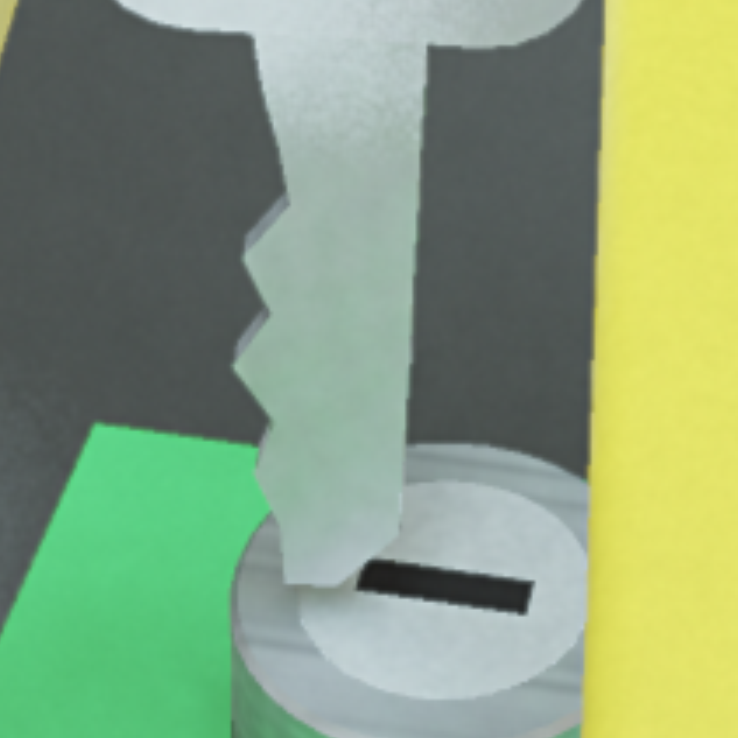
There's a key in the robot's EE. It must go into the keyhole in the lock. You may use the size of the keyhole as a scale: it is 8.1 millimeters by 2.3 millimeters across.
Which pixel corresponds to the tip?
(312, 571)
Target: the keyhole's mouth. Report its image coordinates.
(445, 586)
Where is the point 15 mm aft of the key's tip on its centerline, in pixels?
(325, 291)
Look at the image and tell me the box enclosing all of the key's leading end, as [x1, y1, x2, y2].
[284, 556, 339, 586]
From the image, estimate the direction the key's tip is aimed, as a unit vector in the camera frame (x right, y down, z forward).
[-0.07, 0.94, 0.35]
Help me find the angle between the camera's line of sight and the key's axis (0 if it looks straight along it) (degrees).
53
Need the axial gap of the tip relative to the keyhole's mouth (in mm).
1.6
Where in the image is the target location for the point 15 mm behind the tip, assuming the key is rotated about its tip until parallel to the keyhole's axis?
(311, 316)
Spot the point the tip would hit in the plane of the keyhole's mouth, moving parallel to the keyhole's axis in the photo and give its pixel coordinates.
(312, 597)
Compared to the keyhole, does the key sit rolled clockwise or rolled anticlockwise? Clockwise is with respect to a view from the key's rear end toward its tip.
anticlockwise
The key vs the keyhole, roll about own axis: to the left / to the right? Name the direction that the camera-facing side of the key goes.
right
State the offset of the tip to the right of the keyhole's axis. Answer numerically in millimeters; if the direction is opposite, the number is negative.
-6.1
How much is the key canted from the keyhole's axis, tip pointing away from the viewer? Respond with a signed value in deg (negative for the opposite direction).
-7
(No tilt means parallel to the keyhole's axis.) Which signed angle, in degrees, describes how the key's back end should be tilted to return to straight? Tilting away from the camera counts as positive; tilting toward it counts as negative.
-7°
